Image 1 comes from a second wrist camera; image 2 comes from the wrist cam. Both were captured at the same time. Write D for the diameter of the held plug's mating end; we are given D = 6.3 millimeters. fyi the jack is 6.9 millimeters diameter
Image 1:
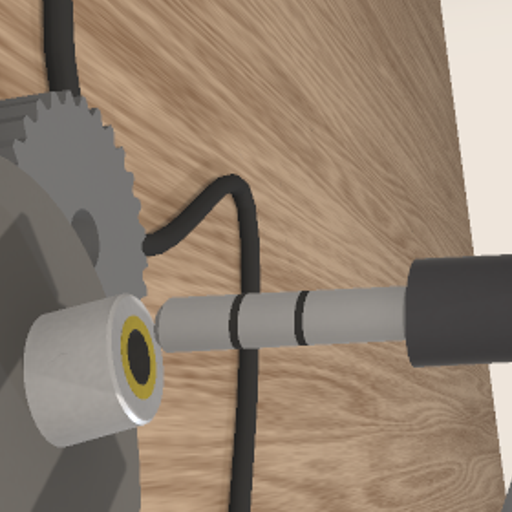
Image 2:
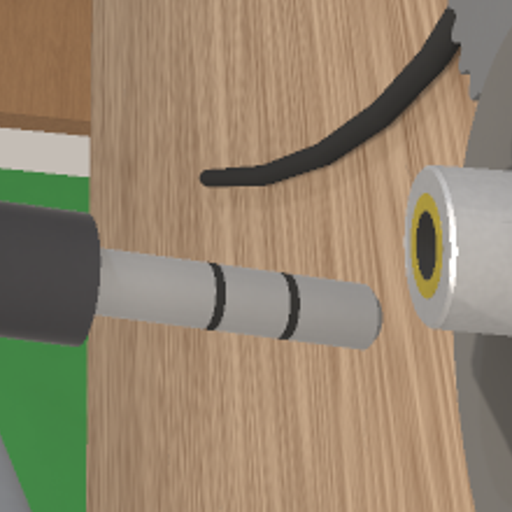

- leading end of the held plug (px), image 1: (162, 325)
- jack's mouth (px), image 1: (138, 357)
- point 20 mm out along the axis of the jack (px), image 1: (302, 313)
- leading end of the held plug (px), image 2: (371, 317)
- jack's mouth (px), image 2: (426, 245)
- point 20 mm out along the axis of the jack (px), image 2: (225, 228)
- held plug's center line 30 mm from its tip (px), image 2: (80, 278)
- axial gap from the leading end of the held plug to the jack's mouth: 0.58 cm
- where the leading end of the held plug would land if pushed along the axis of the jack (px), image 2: (431, 323)
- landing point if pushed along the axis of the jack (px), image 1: (111, 338)
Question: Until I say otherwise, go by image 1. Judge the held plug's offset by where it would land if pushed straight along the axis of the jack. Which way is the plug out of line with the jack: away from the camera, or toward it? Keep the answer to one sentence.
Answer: It is out of line toward the camera.
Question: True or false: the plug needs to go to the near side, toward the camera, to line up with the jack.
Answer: False
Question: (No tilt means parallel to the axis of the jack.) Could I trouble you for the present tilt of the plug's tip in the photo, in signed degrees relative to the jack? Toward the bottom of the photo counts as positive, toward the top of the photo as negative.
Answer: -12.1°
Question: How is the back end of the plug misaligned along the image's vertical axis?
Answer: Tilted down
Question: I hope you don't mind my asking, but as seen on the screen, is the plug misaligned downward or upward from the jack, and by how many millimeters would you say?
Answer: Upward, 3.0 mm
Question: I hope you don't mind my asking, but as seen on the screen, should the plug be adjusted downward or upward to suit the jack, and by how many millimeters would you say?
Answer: Downward, 3.0 mm
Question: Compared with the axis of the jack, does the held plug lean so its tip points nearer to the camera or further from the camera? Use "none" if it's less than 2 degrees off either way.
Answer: further
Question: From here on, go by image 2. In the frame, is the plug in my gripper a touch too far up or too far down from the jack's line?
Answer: down
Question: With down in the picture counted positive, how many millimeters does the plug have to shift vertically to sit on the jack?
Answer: -7.5 mm
